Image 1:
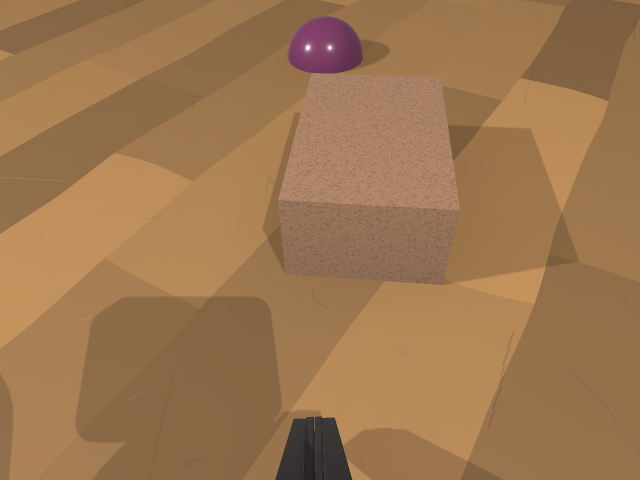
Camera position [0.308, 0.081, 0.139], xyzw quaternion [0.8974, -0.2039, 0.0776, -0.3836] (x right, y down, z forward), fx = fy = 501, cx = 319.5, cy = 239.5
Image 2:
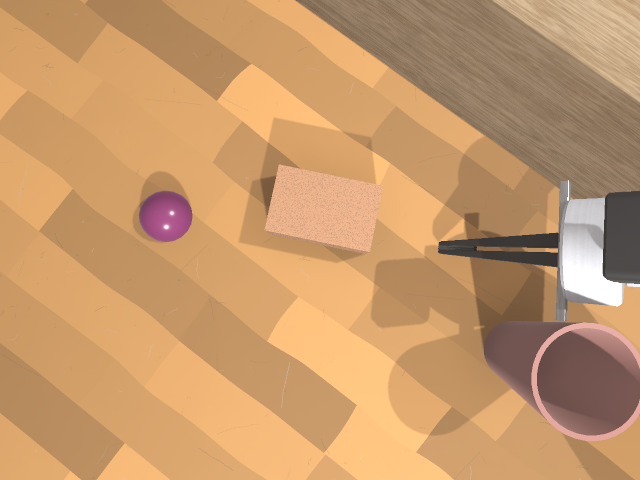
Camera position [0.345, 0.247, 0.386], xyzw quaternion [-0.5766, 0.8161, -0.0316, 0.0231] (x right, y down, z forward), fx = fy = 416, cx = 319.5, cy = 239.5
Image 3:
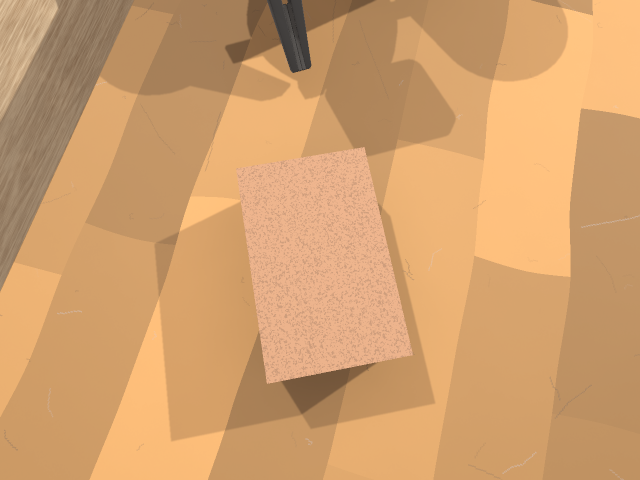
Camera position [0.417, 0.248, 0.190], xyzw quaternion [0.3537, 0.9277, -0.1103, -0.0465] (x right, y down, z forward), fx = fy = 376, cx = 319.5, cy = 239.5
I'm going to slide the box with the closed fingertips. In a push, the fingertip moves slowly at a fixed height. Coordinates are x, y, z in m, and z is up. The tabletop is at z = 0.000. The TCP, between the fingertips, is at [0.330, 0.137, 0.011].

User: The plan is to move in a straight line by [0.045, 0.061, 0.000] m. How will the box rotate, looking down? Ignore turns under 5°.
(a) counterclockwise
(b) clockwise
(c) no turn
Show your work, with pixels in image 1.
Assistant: The push goes from [314, 429] to [356, 236].
In image 1, it goes mostly up.
The center of mass is at [369, 167]. Projected to the push's height, it's at [368, 181].
The push's line passes through the center of mass.
Pushing up, through the center of mass, slides it with almost no turn.
Answer: c
